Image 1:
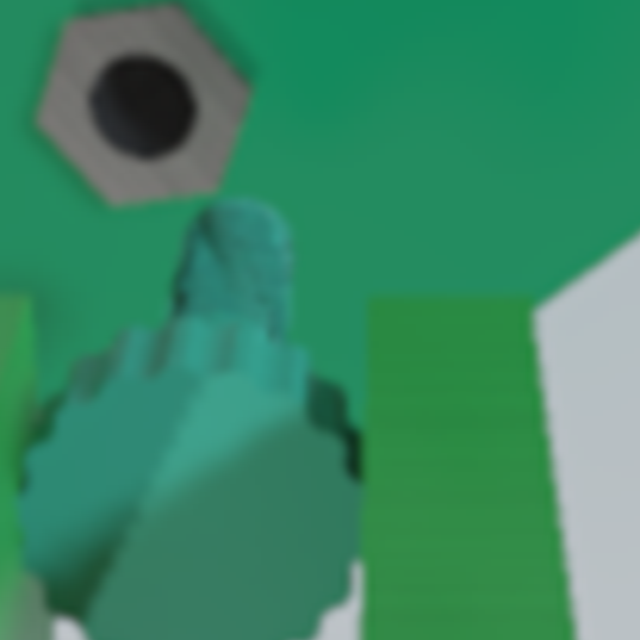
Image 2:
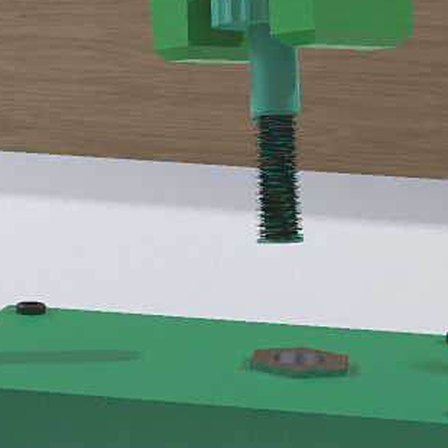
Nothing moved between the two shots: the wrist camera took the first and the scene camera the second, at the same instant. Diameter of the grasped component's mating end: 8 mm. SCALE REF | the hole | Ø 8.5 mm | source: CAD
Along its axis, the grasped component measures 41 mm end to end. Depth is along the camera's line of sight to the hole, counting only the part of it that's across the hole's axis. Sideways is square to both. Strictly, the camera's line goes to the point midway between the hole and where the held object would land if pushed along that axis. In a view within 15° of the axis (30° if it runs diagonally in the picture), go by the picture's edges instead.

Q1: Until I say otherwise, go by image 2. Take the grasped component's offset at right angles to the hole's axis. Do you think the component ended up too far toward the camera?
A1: No
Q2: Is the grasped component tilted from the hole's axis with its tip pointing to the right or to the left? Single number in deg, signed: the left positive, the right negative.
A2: -5
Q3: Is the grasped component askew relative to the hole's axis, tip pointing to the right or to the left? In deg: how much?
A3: right, 5 degrees
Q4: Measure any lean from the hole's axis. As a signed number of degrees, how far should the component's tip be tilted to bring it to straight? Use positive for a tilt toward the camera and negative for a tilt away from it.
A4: -5°
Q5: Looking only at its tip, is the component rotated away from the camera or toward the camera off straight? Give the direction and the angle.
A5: Toward the camera, 5°
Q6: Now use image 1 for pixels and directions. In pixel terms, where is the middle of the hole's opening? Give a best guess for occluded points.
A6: [143, 107]
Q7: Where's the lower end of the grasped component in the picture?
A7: [238, 249]
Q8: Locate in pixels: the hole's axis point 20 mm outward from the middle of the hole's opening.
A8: [79, 197]
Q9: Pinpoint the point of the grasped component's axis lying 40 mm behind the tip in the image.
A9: [193, 518]
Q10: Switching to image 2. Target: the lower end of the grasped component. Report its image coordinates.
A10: [280, 242]
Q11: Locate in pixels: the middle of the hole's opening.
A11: [300, 358]
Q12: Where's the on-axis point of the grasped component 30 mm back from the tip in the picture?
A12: [273, 53]
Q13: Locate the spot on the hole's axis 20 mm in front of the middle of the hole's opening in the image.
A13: [306, 228]
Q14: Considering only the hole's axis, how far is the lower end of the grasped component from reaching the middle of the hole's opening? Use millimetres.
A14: 16 mm
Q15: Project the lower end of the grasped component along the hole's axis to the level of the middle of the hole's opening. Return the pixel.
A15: [275, 342]
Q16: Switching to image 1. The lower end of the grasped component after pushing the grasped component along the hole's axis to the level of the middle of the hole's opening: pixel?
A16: [276, 172]
